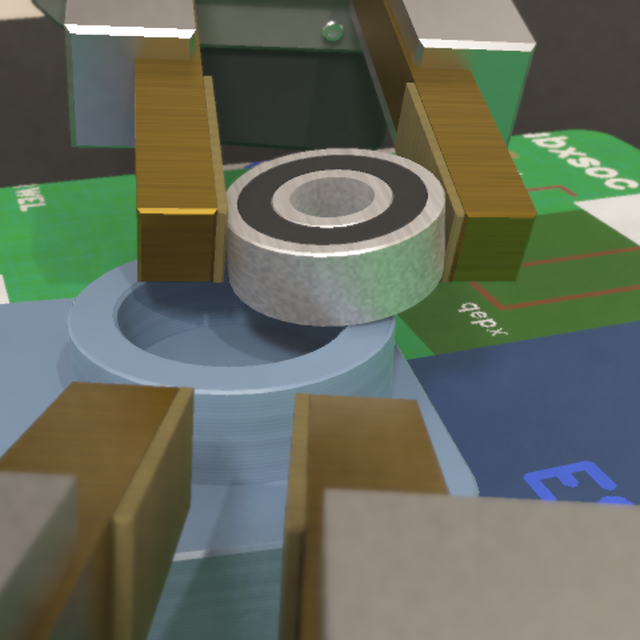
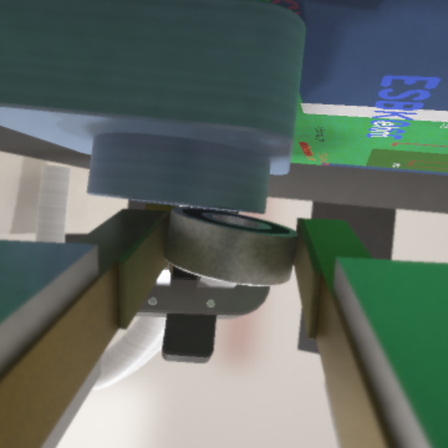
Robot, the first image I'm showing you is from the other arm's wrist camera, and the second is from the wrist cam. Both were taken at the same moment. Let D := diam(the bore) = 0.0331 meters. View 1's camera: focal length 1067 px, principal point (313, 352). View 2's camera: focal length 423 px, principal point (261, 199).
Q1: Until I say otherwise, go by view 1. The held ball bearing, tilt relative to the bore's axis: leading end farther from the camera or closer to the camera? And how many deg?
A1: farther, 7 deg
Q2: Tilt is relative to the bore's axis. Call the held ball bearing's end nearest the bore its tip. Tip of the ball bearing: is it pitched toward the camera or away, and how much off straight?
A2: Away, 7°
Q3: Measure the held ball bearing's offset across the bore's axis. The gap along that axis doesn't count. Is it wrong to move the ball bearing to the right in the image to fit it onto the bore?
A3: Yes
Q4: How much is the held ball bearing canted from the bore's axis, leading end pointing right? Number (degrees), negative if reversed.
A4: 4
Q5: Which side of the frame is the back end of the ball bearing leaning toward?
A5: Left
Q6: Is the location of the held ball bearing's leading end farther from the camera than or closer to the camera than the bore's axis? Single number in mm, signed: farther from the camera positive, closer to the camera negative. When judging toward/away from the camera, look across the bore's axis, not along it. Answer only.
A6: 9.6
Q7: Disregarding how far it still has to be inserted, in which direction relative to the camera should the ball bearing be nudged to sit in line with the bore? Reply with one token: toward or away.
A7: toward
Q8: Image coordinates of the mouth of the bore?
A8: (233, 307)
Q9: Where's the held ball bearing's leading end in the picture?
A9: (335, 265)
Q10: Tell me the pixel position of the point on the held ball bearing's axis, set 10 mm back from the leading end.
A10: (332, 206)
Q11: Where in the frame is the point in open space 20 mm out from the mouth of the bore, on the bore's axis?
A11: (230, 175)
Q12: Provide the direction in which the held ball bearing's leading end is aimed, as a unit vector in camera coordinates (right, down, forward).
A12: [0.06, 0.81, 0.59]
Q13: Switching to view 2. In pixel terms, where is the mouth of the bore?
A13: (179, 204)
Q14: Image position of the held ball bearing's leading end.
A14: (236, 220)
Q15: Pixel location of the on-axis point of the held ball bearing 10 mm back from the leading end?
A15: (228, 259)
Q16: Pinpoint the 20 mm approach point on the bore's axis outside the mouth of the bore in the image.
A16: (170, 278)
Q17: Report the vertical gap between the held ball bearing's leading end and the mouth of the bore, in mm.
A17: 2.5 mm
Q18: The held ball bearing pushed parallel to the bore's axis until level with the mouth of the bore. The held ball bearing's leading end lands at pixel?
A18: (237, 210)
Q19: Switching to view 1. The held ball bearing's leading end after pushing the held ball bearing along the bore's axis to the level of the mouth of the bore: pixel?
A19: (335, 279)
